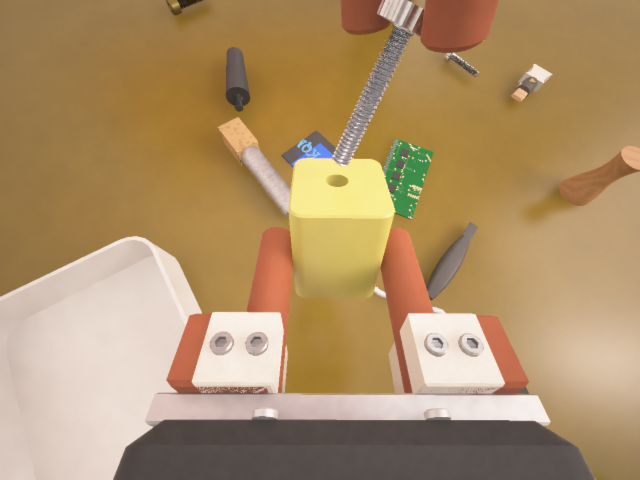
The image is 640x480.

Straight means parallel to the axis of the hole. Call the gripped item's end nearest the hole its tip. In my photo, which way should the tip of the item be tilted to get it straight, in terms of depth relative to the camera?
Away from the camera
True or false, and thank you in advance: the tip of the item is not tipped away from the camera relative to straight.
True
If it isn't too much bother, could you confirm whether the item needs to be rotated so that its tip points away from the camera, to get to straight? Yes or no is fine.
Yes
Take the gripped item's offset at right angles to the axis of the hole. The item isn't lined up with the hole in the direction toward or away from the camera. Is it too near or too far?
Too far
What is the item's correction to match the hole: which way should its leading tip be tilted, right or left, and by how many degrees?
Right, 21 degrees
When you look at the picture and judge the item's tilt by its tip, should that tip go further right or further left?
The tip should go further right.
